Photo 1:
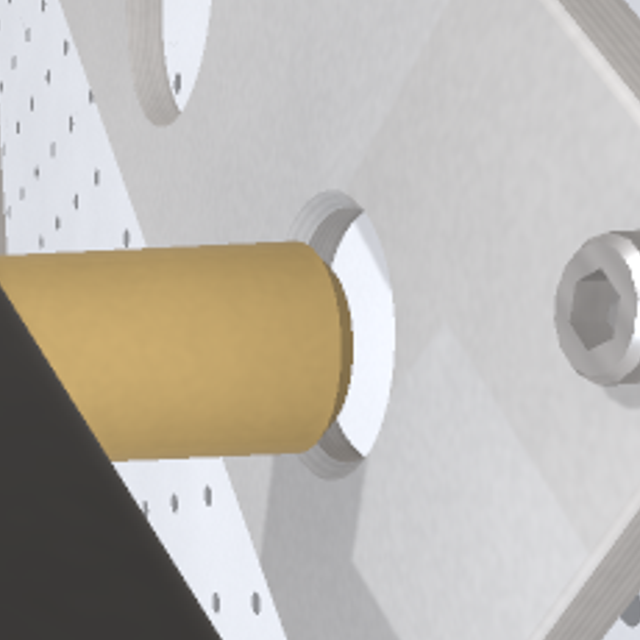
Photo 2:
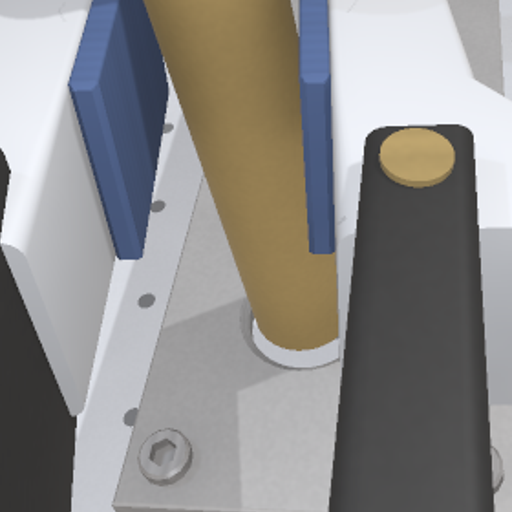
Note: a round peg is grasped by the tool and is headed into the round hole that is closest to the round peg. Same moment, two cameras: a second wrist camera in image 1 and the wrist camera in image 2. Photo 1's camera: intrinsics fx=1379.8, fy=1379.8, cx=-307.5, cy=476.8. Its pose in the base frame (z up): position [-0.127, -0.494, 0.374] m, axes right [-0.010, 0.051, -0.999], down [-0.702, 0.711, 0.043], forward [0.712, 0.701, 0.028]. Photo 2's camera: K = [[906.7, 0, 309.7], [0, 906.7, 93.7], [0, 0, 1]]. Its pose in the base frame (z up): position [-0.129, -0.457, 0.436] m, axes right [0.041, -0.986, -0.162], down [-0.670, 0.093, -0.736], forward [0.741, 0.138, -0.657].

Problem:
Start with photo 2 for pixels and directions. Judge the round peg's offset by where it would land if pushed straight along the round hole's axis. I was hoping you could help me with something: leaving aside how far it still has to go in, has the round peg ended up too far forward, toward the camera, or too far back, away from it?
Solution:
forward
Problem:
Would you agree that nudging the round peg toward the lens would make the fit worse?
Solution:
Yes
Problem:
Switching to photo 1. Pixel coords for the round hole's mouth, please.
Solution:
[325, 336]
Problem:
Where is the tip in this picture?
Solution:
[314, 346]
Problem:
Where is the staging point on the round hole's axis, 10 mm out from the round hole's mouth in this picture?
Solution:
[165, 344]
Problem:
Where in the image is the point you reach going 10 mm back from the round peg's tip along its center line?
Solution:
[153, 354]
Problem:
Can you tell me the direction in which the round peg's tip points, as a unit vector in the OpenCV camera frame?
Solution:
[1.00, -0.05, -0.02]
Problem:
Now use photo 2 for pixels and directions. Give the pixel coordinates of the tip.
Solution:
[306, 311]
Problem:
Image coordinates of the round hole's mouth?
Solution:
[307, 309]
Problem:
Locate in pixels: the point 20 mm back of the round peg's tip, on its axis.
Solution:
[278, 212]
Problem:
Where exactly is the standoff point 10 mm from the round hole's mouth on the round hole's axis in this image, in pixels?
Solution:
[293, 262]
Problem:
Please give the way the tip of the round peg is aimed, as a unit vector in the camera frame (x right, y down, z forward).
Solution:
[0.16, 0.73, 0.66]
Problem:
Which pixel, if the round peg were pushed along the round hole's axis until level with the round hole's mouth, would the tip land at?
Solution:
[307, 316]
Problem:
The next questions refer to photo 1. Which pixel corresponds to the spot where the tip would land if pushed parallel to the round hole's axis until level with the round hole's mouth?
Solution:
[332, 346]
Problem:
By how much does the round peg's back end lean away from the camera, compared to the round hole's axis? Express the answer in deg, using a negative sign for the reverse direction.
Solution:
0
